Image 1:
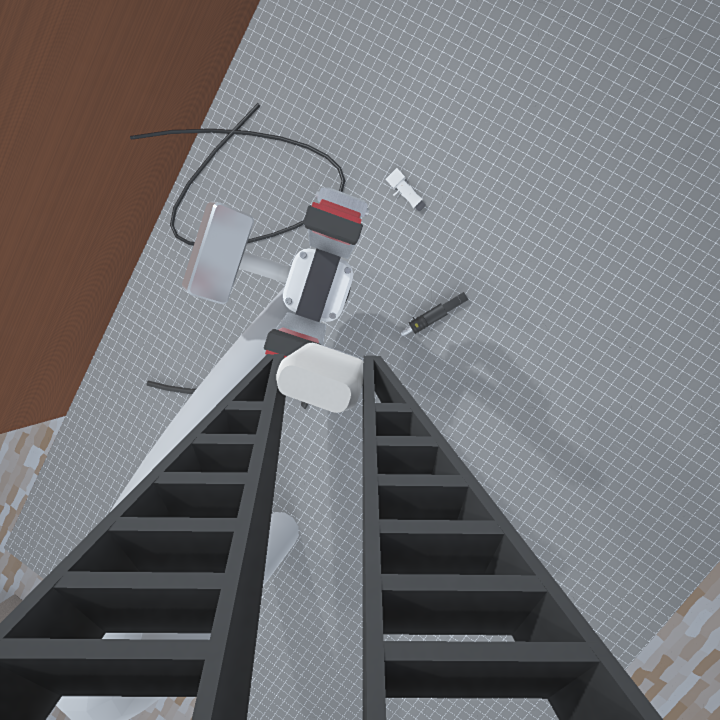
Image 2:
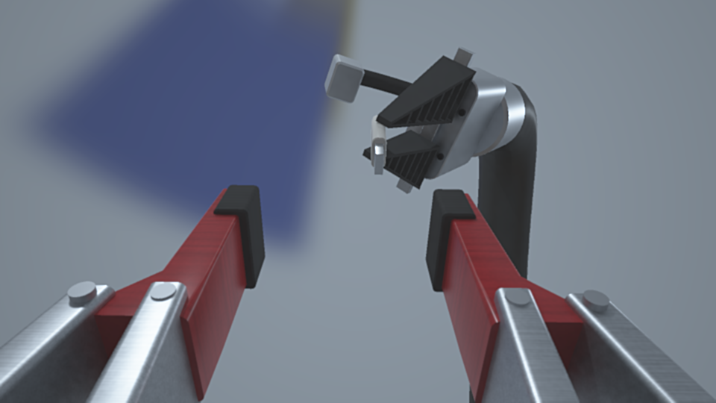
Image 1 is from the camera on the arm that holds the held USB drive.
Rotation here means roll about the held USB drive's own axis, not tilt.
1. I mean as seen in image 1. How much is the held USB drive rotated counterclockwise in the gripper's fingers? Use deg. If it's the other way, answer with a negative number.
-18
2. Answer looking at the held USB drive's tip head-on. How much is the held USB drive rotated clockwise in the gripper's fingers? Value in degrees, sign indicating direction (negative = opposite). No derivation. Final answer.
-18
